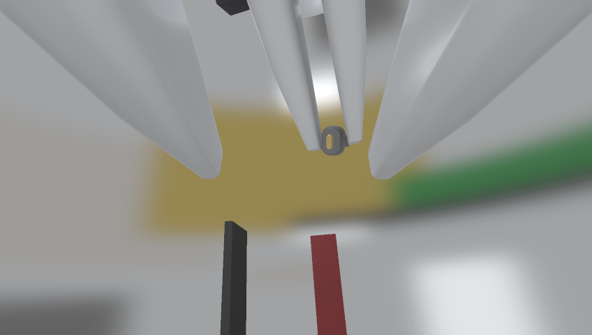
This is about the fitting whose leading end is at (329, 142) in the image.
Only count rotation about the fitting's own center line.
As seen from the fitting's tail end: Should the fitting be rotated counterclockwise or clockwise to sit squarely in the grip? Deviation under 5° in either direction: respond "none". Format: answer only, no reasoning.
Clockwise
